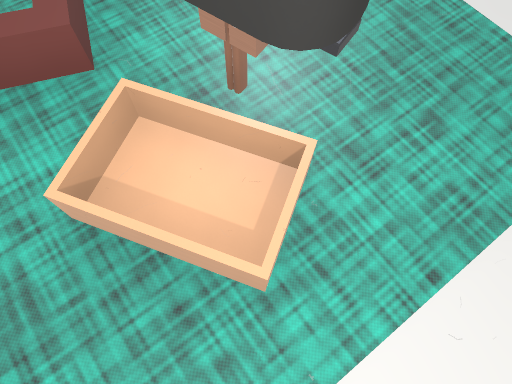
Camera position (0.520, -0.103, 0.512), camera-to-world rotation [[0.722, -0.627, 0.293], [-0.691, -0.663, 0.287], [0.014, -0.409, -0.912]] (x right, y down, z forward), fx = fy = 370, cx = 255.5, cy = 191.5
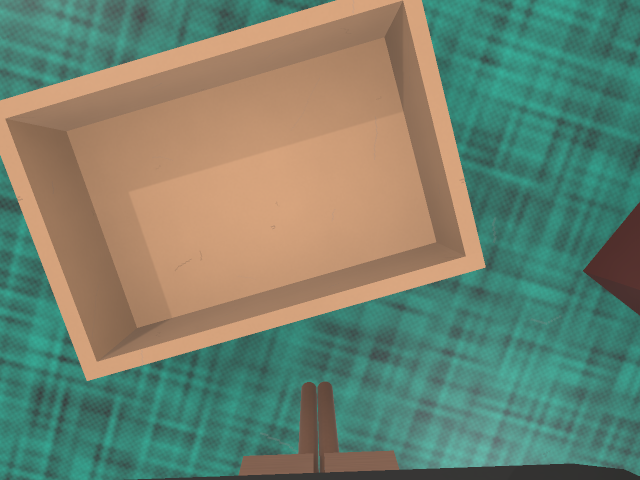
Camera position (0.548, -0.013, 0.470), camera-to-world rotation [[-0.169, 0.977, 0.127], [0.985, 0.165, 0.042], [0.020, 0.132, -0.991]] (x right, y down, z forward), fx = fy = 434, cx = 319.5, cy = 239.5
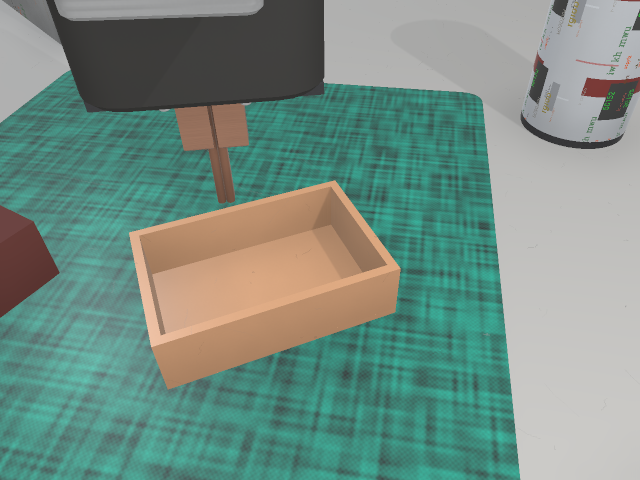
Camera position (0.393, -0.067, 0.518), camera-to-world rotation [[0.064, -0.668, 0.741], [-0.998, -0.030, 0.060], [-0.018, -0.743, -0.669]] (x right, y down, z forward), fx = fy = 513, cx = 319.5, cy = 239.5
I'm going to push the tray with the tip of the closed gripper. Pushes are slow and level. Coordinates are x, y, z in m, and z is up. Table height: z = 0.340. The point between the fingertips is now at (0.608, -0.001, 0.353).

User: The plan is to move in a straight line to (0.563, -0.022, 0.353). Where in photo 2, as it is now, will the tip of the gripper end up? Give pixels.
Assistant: (268, 231)

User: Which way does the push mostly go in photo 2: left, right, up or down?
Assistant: up

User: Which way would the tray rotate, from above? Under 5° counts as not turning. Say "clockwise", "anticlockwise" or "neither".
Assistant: neither
